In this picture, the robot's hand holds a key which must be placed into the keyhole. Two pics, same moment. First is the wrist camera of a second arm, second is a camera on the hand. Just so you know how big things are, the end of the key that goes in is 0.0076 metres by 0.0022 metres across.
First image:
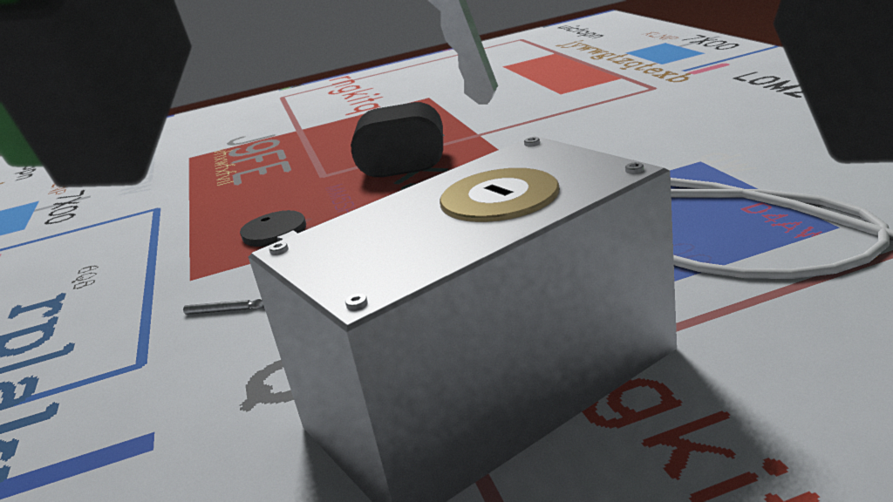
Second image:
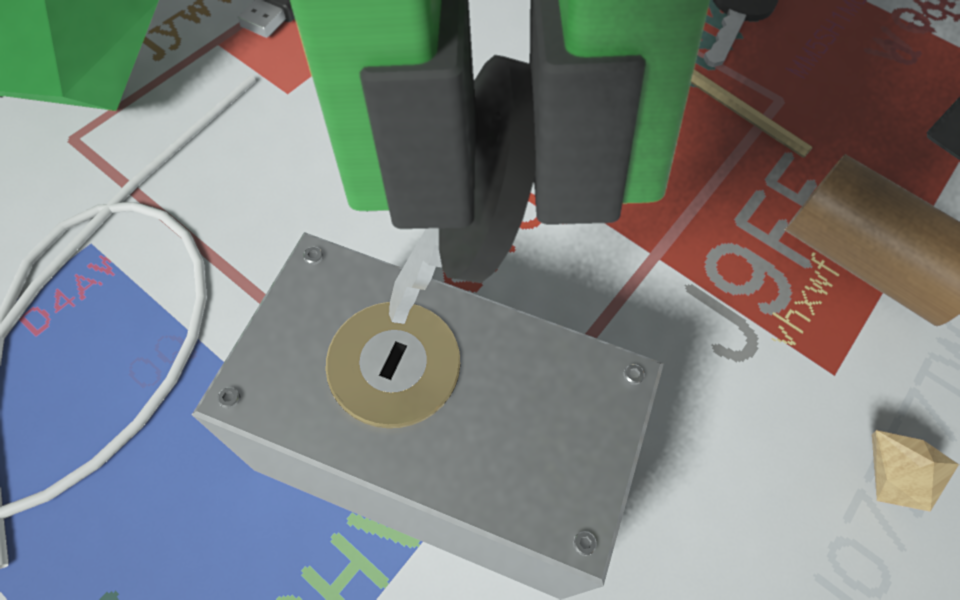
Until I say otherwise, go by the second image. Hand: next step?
Tilt the key's back end 16.3° left and 6.5° to the far side, pivoting on its tip. Turn it 21.2° clockwise, as seen from its back end. Shift the key 1.9 mm left and 0.8 mm to the near side. Then guide it straight in.
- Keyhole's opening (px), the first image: (498, 190)
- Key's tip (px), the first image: (485, 101)
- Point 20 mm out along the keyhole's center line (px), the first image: (485, 105)
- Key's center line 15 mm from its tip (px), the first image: (460, 39)
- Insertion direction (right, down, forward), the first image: [0.17, 0.88, 0.44]
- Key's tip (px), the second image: (395, 309)
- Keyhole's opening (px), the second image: (393, 360)
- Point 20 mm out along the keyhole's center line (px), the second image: (385, 318)
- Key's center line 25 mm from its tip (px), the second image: (436, 245)
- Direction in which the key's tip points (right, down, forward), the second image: [-0.34, 0.39, 0.86]
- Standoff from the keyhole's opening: 21.5 mm
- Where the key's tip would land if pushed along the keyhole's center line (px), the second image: (402, 355)
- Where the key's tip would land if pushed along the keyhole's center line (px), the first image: (499, 193)
